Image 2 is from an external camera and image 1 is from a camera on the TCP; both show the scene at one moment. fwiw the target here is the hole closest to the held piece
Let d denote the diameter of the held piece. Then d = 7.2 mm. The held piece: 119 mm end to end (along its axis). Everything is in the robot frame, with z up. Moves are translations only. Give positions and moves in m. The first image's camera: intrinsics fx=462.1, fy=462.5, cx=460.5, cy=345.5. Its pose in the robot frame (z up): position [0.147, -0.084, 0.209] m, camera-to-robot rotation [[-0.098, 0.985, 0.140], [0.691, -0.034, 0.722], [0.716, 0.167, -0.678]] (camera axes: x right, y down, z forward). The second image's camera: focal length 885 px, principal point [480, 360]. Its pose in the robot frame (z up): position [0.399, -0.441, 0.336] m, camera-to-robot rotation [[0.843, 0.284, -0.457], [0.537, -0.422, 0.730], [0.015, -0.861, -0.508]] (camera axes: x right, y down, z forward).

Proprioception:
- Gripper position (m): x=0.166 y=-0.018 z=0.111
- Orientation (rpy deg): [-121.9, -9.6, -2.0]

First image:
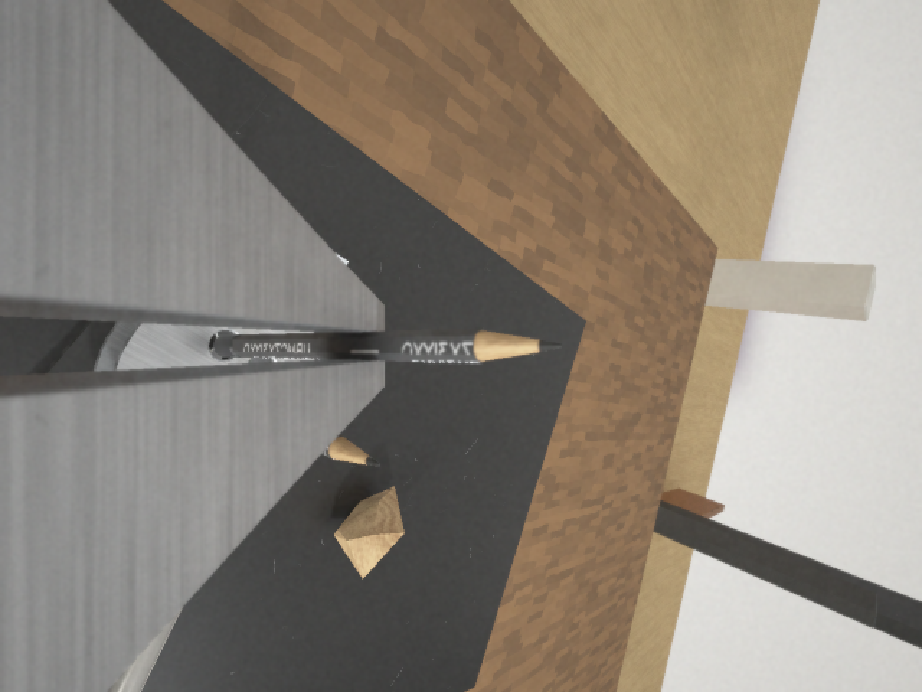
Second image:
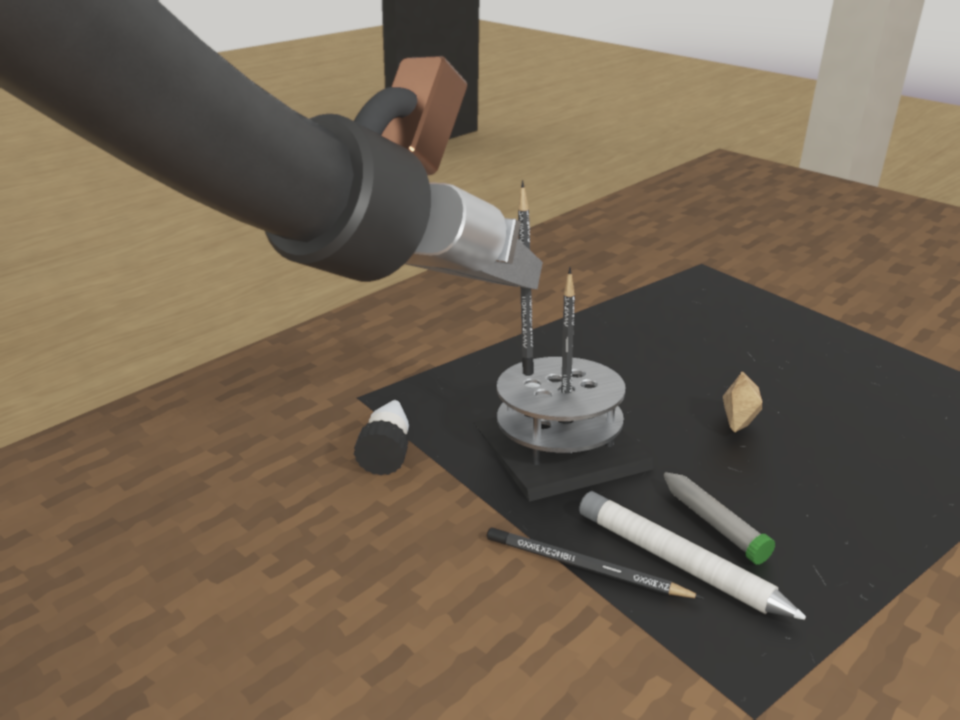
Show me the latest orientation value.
[-121.9, -9.6, -2.0]
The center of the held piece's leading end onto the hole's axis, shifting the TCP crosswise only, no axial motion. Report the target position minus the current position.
x=0.001 y=0.004 z=0.000
